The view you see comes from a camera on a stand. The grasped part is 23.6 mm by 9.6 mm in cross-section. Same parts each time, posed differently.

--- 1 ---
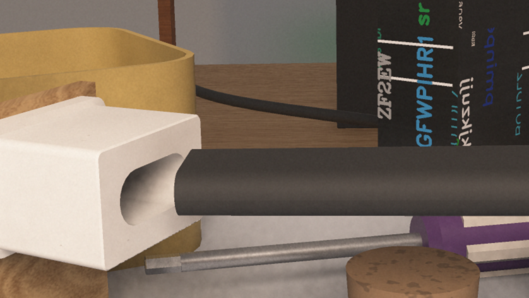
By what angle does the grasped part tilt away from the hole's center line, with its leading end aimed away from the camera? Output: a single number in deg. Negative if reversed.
-19
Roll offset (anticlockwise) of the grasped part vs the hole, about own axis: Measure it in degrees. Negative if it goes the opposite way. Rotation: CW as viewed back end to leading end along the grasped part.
4
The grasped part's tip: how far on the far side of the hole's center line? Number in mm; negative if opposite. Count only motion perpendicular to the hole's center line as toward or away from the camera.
1
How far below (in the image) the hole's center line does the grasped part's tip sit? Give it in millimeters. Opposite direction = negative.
-2
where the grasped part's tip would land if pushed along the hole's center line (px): [159, 177]
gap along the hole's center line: 7 mm

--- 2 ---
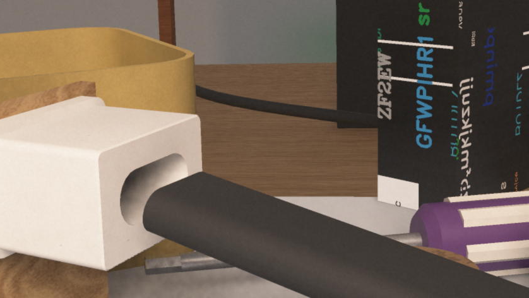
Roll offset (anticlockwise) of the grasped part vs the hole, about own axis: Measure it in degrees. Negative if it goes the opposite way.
0
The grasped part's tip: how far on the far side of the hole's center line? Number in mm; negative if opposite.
-2
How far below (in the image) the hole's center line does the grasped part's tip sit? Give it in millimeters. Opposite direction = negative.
2
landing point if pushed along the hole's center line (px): [149, 196]
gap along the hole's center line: 7 mm

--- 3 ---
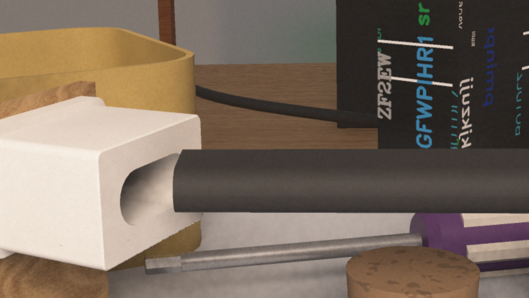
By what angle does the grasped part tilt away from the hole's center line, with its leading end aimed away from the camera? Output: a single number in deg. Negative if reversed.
-25
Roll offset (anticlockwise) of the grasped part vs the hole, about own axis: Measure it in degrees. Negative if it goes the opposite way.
0
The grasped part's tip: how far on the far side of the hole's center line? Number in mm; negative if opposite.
0
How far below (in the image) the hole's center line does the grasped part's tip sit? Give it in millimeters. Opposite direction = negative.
-3
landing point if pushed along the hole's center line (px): [158, 176]
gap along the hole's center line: 5 mm

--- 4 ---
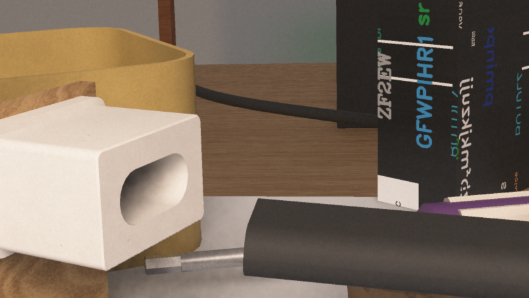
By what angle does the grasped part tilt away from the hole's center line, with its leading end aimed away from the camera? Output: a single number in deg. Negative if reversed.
-22
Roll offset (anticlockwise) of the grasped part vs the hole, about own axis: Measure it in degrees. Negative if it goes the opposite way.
0
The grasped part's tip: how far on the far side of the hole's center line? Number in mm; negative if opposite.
-14
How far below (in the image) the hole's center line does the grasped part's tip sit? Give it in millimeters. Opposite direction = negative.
6
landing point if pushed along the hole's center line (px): [113, 212]
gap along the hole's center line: 33 mm

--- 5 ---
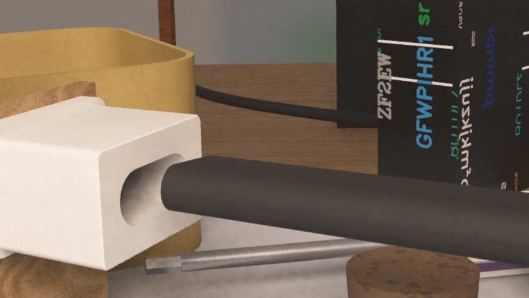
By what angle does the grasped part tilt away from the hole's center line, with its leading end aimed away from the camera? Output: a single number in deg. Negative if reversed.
0
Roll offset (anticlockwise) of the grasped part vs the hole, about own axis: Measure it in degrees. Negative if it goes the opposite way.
-6
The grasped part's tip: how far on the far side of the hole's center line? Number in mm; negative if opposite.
-3
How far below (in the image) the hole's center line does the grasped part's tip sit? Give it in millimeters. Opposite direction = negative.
-2
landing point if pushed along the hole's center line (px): [150, 176]
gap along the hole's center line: 11 mm

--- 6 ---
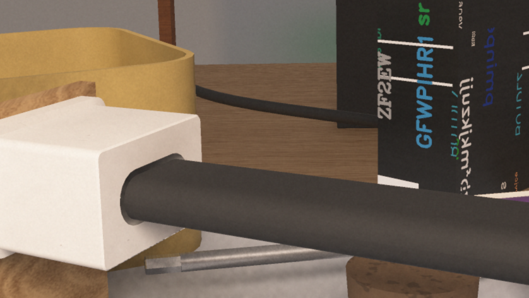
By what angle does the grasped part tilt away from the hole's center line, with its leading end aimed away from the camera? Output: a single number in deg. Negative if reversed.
0
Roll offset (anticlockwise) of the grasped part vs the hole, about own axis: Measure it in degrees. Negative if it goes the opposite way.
0
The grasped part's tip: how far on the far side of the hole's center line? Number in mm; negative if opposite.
0
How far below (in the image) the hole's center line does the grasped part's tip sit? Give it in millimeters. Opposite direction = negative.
0
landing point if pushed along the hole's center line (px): [155, 188]
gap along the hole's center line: 0 mm

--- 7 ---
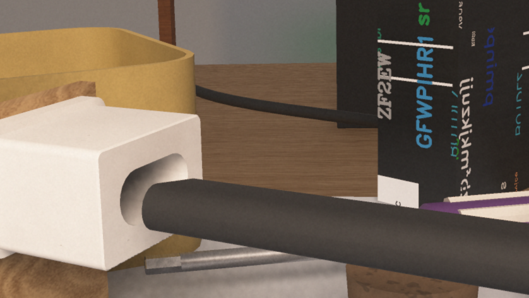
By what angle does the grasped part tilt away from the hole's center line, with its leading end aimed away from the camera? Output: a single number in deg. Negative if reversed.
0
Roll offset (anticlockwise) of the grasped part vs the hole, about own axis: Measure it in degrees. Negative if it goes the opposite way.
-11
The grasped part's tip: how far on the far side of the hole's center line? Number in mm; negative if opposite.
-5
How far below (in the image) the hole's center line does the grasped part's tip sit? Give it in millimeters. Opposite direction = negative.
3
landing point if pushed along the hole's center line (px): [141, 198]
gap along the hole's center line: 8 mm
